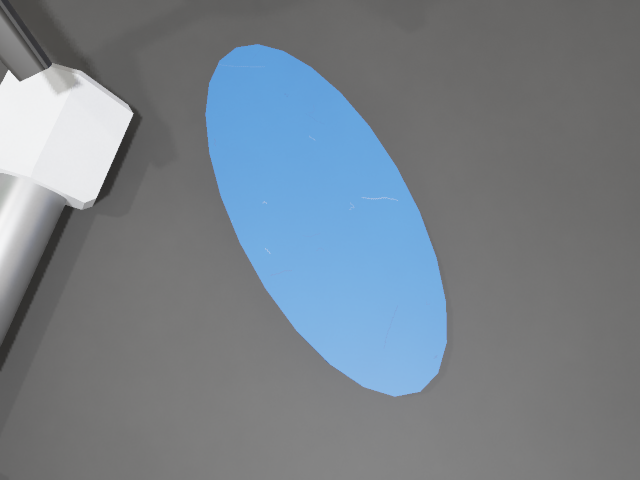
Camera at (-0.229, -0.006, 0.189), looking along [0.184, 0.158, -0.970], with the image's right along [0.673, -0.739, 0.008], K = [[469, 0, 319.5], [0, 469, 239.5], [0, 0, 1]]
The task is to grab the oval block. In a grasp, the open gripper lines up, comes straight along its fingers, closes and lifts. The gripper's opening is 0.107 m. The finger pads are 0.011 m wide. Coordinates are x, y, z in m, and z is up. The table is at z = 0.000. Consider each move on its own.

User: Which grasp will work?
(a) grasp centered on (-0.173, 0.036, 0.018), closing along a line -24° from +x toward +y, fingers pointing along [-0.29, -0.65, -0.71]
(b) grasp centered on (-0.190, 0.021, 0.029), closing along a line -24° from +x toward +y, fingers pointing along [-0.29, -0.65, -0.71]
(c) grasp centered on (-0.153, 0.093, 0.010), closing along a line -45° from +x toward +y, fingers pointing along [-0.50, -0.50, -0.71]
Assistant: (a)

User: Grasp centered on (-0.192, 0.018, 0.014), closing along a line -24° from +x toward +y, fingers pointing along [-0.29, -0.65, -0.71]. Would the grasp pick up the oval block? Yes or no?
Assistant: Yes

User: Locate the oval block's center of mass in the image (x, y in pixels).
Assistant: (319, 211)
